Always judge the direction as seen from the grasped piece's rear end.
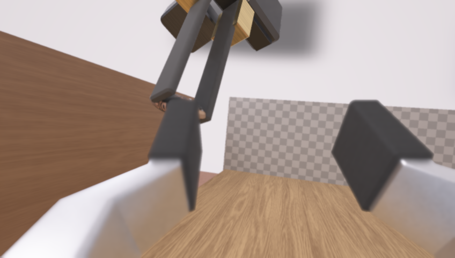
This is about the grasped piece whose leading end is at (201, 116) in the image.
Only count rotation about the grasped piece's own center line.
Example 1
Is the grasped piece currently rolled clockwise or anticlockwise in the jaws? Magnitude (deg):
27° clockwise
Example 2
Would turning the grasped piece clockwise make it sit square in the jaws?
no
